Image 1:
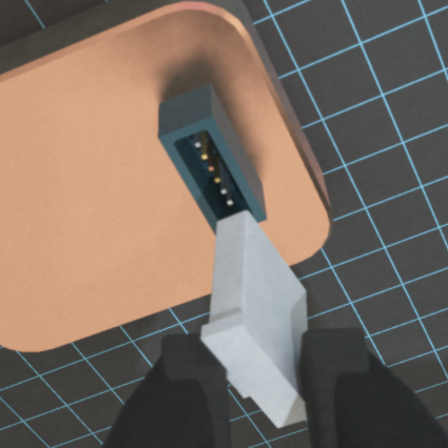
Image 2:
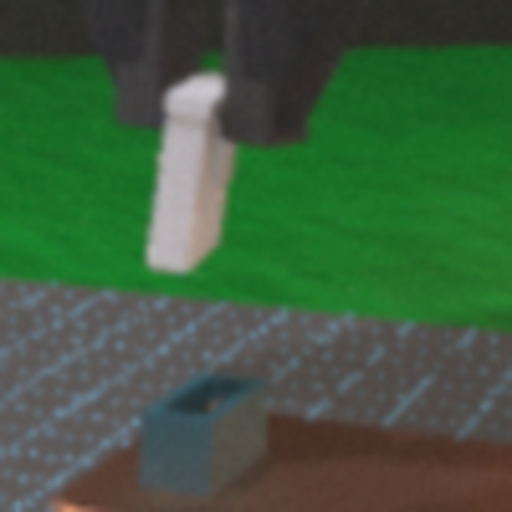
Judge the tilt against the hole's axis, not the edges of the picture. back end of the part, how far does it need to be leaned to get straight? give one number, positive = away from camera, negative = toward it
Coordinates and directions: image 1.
-1.7°
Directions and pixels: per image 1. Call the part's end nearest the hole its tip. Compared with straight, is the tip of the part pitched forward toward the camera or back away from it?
The tip is pitched forward toward the camera.
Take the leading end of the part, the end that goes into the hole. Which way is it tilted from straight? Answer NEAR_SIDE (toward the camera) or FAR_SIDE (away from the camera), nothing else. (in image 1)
NEAR_SIDE
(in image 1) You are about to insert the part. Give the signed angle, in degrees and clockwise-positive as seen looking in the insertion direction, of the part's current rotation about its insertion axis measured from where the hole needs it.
-6.4°
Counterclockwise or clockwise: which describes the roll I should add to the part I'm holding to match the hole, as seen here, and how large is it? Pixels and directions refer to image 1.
Clockwise, 6.4°.
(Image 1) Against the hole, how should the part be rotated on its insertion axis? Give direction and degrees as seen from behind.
Clockwise 6.4°
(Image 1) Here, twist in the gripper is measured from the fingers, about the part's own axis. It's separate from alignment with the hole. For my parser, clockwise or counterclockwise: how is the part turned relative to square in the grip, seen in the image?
counterclockwise
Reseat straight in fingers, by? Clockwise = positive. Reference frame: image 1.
+30.1°
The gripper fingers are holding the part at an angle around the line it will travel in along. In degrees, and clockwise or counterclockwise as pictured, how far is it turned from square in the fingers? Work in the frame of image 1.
30.1 degrees, counterclockwise
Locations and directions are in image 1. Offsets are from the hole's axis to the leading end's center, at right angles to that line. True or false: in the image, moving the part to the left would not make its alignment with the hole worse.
True
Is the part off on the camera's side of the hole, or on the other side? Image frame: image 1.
the other side
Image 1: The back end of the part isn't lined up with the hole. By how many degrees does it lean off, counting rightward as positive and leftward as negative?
-5.5°
